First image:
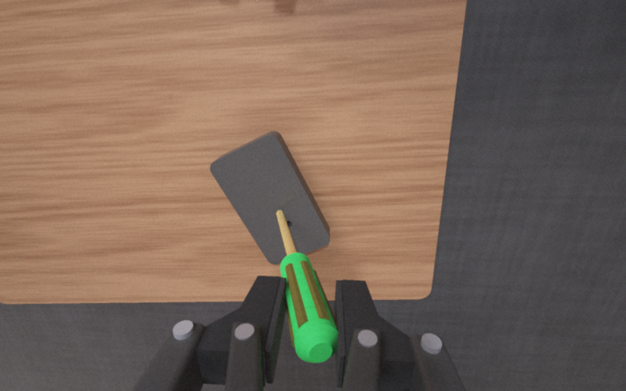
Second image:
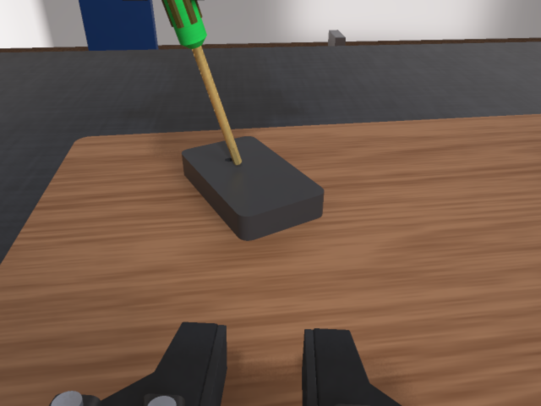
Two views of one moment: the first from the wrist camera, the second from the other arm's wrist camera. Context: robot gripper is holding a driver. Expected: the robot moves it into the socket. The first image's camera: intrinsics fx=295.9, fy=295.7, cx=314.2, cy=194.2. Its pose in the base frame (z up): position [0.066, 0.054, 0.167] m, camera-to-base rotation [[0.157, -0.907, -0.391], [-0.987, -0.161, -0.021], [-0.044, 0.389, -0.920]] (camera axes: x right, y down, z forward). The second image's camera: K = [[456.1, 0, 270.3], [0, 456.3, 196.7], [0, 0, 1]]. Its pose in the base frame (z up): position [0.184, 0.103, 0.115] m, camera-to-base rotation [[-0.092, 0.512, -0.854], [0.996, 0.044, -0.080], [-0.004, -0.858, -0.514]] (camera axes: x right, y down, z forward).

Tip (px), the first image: (279, 212)
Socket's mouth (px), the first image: (288, 224)
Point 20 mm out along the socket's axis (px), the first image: (283, 242)
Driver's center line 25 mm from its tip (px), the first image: (284, 229)
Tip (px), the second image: (238, 163)
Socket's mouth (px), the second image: (229, 159)
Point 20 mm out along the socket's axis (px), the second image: (227, 122)
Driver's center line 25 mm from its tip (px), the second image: (222, 119)
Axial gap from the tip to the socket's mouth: 2.3 mm
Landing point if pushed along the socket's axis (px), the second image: (238, 167)
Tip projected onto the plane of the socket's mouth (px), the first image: (280, 211)
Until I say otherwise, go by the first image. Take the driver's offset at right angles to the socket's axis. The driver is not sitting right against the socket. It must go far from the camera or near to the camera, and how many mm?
Far from the camera, by 6.8 mm.
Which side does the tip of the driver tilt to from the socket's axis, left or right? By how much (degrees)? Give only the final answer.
12° left
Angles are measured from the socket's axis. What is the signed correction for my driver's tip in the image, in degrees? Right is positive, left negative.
12°
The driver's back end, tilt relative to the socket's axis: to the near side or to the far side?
Near side
